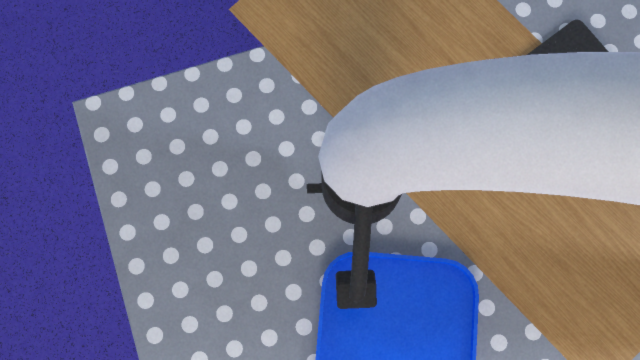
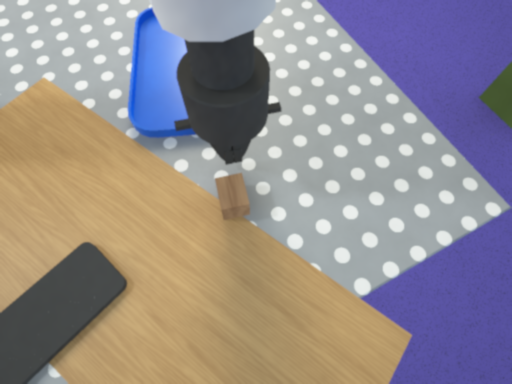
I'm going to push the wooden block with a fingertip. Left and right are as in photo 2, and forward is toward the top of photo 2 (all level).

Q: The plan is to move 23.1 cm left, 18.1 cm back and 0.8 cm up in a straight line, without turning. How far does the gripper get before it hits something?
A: All the way
